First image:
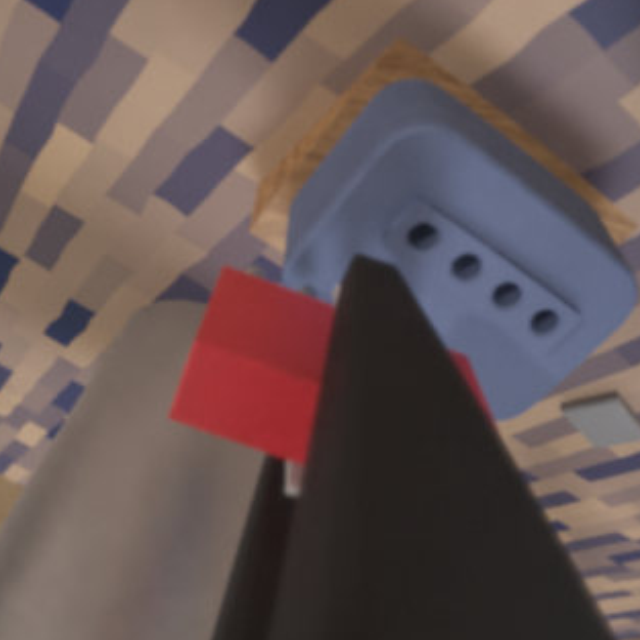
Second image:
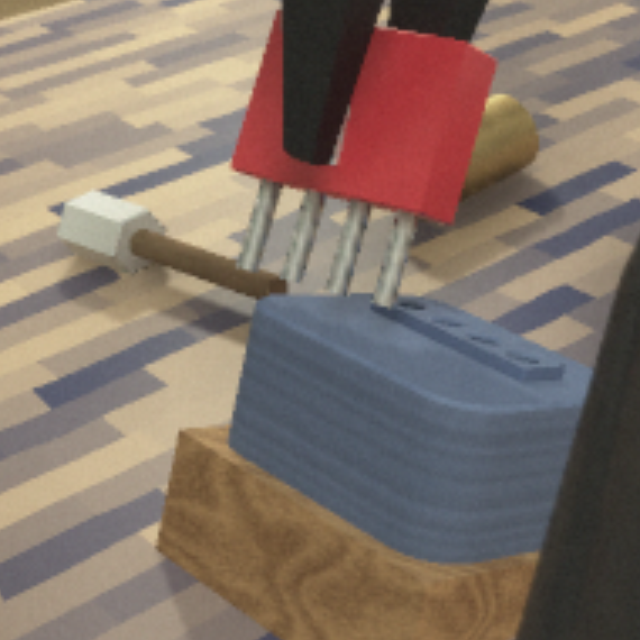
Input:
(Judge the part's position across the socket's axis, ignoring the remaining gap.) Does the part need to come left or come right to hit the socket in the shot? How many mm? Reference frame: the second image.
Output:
Right, 22.3 mm
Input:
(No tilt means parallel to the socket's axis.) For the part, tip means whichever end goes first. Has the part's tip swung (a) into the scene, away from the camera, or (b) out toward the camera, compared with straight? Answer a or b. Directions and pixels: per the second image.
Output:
b
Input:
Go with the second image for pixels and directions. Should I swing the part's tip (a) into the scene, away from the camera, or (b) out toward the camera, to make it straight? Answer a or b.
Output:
a
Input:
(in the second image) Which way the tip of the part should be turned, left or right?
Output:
It should be turned to the right.
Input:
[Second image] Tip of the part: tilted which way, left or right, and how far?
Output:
4° to the left
